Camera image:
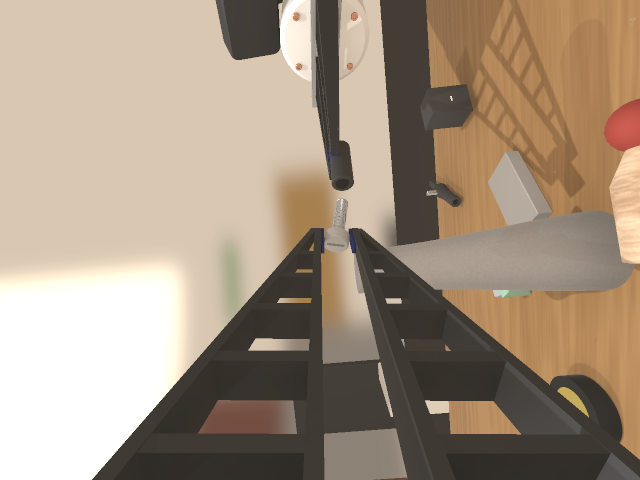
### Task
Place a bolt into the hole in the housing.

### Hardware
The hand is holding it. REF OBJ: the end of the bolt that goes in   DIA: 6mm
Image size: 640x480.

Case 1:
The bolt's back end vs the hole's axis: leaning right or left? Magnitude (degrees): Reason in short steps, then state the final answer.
Tip at (342, 202)
20 mm back along its center line: (337, 230)
If it were straight, that would be at (345, 235)
The difference has a component of 6.8 px left
At about 2.16 px/mm, that's 6.8 / 2.16 = 3.1 mm
Its back end leans asin(3.1 / 20) = 9° that way, so its tip points right
=> Left, 9°

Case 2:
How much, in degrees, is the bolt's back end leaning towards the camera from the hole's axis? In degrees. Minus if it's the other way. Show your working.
If it were straight, the bolt would be seen about 51° from end-on
It's seen about 41° from end-on
Its back end leans 51 - 41 = 10° towards the camera, so its tip points away from the camera
=> 10

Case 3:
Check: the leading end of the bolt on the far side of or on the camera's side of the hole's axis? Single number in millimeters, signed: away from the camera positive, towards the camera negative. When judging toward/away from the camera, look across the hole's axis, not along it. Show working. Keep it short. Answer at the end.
Tip at (342, 202), hole at (342, 183)
Gap along the axis ≈ 5.8 mm
Pushed straight in, it lands at (341, 193)
Its miss has a component of 9.7 px away from the camera
Scale that way ≈ 1.34 px/mm
Offset = 9.7 / 1.34 = 7.2 mm
=> 7.2
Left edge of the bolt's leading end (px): (336, 202)
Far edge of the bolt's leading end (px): (342, 206)
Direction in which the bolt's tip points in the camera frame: [0.15, -0.73, 0.66]
